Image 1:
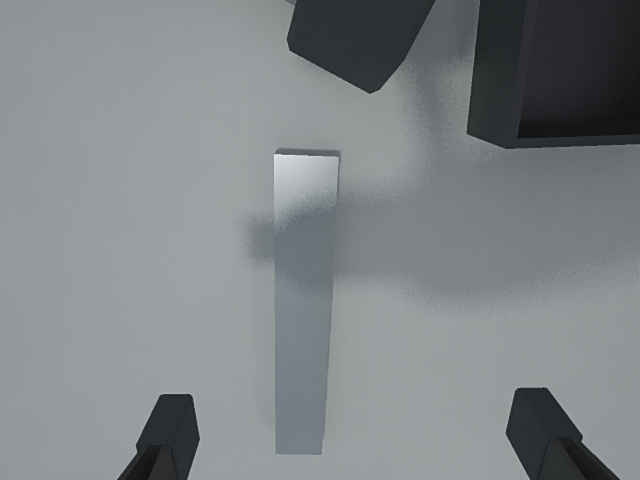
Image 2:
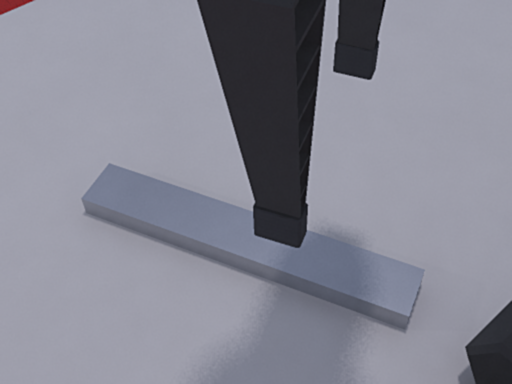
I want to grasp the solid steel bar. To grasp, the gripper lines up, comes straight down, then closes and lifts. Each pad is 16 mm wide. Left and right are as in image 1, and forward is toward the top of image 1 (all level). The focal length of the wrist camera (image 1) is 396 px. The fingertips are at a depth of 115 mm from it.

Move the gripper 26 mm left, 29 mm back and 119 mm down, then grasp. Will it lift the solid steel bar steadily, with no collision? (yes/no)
yes

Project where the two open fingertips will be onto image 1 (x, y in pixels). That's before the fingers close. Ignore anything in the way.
(213, 295) and (366, 293)
